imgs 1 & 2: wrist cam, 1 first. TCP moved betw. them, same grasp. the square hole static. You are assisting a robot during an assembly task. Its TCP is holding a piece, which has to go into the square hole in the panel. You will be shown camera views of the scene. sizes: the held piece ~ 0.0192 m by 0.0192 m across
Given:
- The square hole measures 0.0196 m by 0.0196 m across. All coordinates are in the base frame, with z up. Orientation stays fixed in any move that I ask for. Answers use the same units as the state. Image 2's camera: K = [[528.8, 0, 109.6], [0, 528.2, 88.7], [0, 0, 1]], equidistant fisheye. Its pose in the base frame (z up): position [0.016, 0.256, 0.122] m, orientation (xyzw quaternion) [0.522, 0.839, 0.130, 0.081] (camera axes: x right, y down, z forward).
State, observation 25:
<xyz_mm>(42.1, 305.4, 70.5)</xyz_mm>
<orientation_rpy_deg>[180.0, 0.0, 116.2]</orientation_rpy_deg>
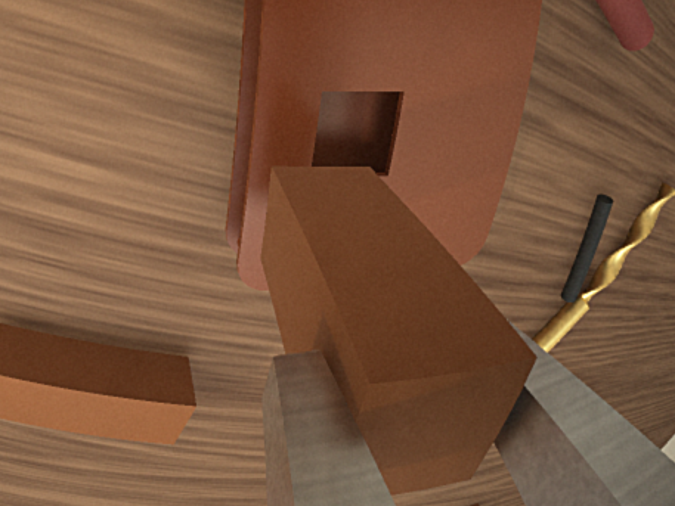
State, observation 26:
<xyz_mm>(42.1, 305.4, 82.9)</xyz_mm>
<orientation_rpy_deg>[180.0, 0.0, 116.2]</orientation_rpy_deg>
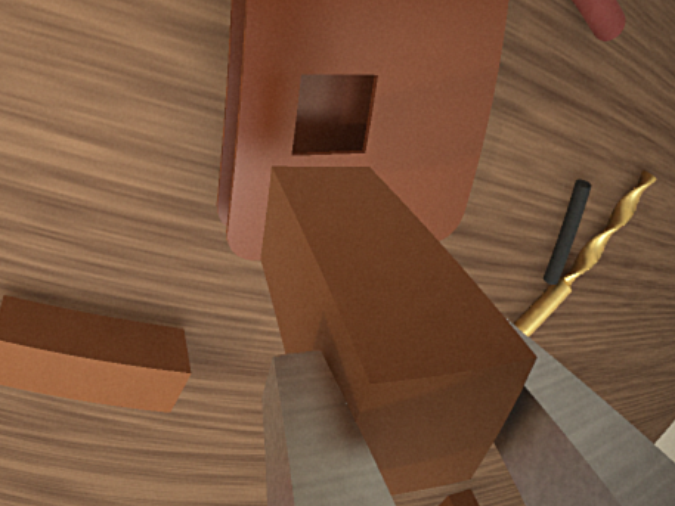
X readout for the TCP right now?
42.1 mm
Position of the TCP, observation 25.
(42.1, 305.4, 70.5)
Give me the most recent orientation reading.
[180.0, 0.0, 116.2]
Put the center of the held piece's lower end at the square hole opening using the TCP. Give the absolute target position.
(27.1, 312.6, 57.4)
